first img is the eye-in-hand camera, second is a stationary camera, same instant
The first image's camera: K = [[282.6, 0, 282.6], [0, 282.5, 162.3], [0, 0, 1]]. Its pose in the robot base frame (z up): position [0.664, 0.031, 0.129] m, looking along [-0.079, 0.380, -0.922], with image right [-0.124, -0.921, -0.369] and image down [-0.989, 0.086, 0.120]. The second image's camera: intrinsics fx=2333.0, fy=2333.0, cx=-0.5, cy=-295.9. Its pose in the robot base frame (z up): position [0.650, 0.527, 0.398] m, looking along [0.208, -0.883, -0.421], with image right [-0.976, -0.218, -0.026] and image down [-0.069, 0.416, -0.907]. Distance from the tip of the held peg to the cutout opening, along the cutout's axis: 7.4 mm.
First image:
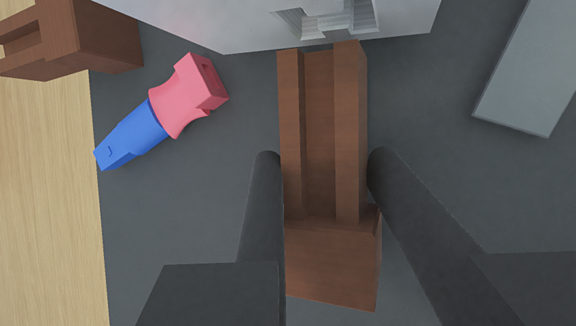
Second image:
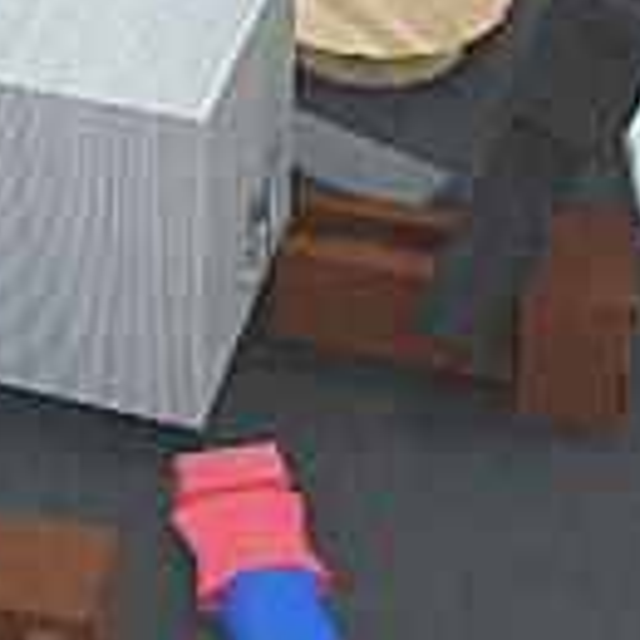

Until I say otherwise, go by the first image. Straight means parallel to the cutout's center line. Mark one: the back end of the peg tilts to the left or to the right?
right
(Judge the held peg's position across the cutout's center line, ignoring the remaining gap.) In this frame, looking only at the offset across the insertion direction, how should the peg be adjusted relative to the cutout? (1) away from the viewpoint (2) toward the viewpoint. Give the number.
2
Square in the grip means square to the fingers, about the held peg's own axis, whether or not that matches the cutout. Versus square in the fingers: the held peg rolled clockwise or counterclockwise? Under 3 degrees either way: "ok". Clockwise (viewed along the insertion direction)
counterclockwise
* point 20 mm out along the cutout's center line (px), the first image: (327, 86)
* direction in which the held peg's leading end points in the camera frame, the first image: [-0.04, -0.99, -0.12]
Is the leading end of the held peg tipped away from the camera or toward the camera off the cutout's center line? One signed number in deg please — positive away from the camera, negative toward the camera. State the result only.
0
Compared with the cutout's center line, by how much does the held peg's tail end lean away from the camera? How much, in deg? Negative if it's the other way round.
0
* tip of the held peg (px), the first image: (324, 54)
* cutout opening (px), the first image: (329, 22)
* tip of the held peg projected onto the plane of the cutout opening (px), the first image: (325, 33)
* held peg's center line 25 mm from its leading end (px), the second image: (385, 278)
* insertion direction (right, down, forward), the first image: [0.00, -0.99, -0.13]
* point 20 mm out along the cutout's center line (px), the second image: (340, 229)
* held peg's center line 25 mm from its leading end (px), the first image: (326, 124)
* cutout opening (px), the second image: (261, 213)
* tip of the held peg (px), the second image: (286, 260)
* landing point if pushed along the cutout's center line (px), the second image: (257, 254)
